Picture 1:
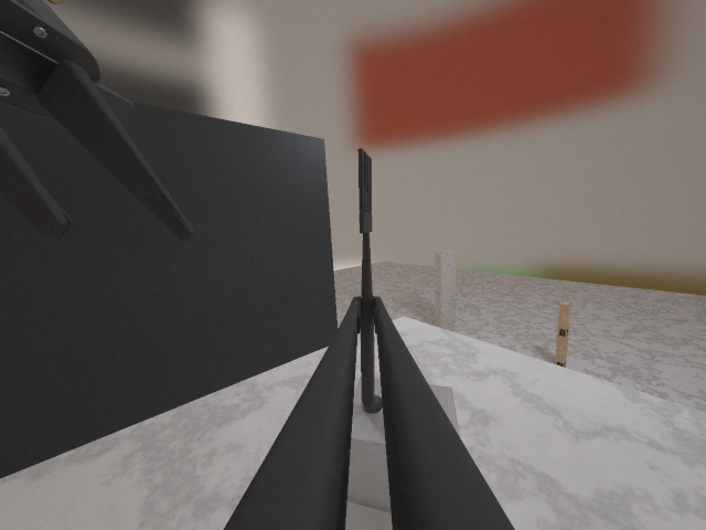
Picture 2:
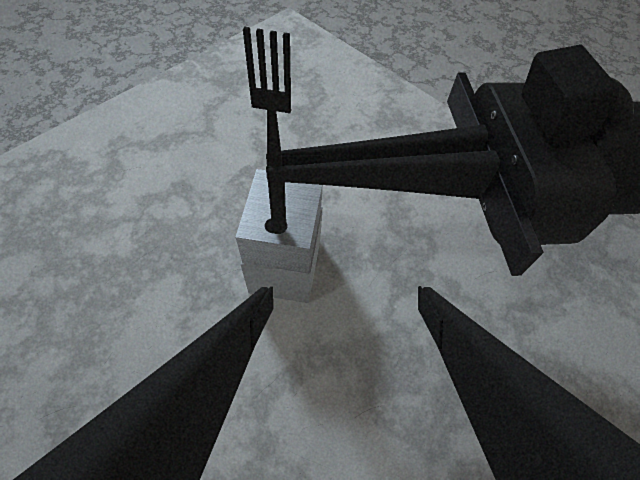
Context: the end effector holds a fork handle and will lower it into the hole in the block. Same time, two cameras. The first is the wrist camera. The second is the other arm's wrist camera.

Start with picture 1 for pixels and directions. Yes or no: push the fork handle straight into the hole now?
No. Swing the fork handle's top 2° left, pivoting on its lower end. Shift the fork handle 2.4 mm right and 2.2 mm to the far side. Then push it straight in.
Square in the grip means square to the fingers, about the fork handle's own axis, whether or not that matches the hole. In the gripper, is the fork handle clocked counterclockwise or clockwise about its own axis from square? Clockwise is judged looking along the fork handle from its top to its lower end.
clockwise
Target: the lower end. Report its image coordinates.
[368, 404]
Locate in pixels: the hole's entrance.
[372, 403]
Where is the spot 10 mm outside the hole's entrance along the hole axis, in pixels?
[371, 388]
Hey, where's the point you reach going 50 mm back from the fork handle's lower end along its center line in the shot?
[367, 321]
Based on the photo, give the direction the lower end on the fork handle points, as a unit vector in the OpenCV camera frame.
[0.02, 0.99, 0.17]
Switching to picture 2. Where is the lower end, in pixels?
[279, 227]
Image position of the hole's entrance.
[276, 225]
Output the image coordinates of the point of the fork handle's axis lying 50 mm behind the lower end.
[275, 177]
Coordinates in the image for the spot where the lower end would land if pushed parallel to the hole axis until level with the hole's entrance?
[279, 228]
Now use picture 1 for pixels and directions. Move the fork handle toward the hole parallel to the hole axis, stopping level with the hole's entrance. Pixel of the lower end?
[368, 406]
